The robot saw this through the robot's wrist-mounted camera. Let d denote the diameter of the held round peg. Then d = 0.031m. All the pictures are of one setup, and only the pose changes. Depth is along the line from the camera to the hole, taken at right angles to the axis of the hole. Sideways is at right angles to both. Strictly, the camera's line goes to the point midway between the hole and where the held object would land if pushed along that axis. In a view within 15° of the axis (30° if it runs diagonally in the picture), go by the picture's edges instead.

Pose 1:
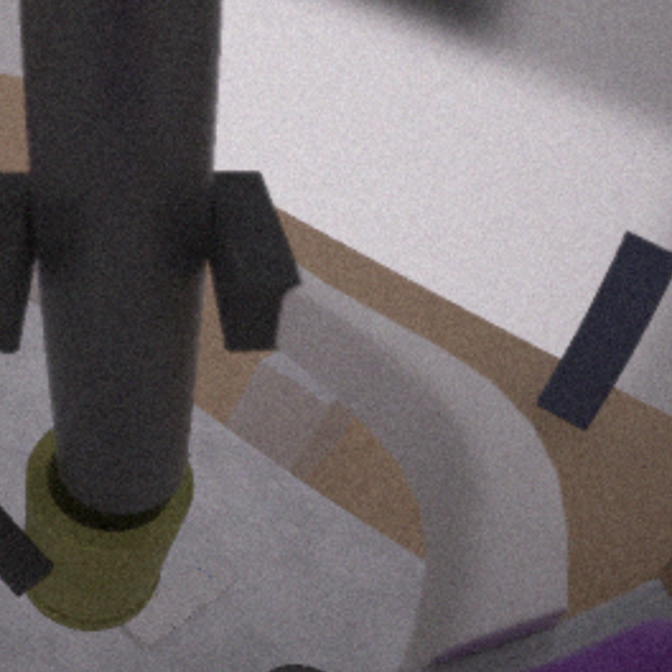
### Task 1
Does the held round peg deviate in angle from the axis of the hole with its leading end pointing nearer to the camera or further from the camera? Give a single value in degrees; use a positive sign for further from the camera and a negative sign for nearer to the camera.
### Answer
-4

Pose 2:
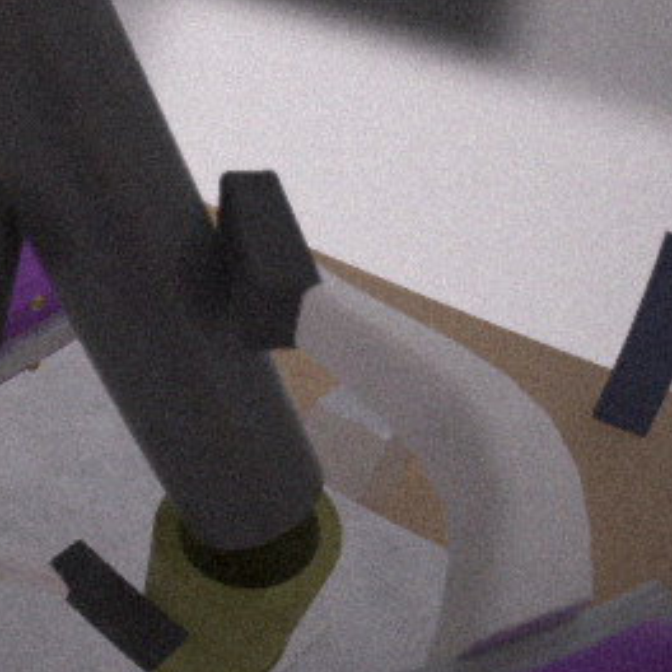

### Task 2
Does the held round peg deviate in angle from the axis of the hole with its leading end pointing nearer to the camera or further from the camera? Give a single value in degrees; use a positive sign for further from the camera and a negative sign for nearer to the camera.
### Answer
-7

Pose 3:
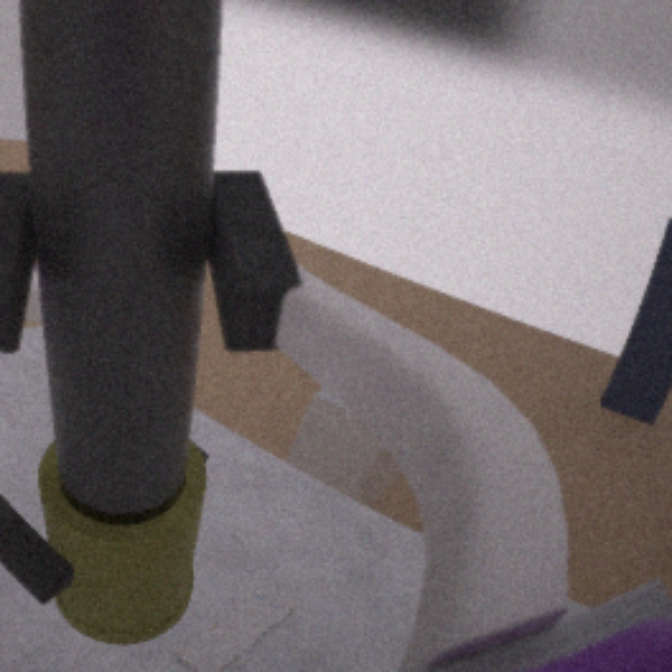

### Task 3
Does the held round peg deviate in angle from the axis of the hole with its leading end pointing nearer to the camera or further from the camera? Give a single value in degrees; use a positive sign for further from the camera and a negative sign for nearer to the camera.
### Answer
0

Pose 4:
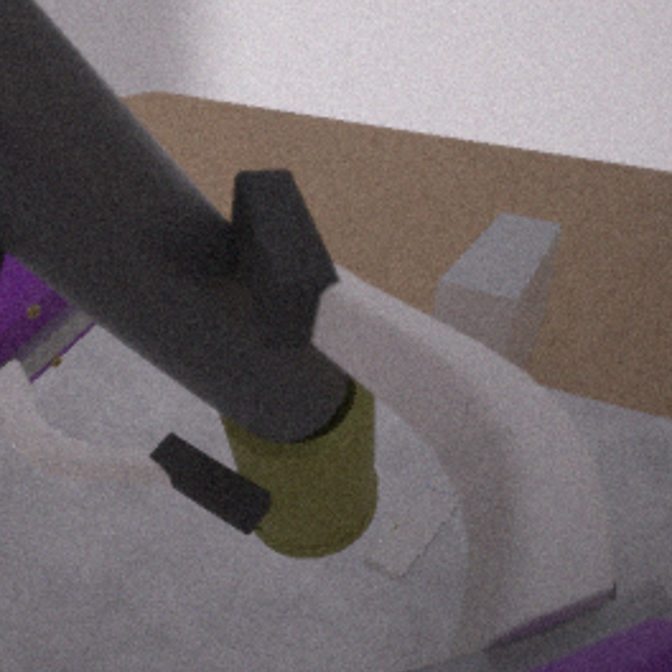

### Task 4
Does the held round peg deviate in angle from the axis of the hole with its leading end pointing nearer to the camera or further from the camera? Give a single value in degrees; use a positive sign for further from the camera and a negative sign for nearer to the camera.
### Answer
8

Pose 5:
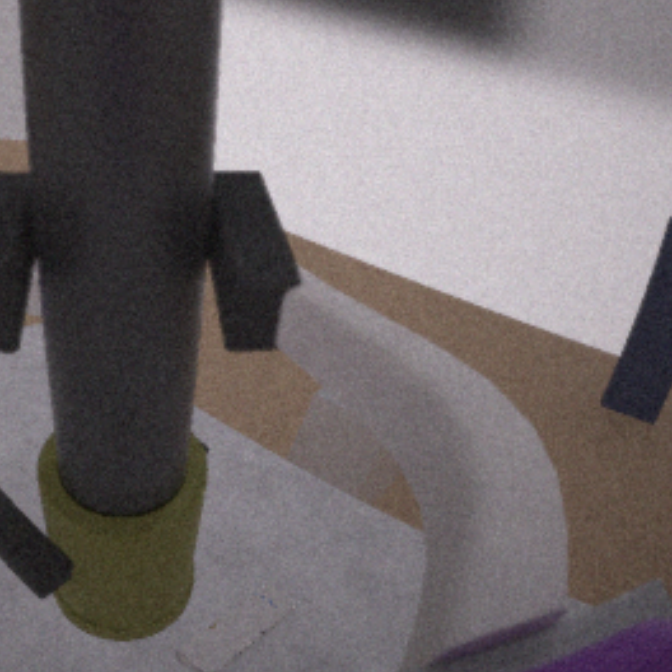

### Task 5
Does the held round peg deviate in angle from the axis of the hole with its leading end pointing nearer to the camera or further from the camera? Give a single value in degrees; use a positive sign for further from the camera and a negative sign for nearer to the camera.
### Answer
0
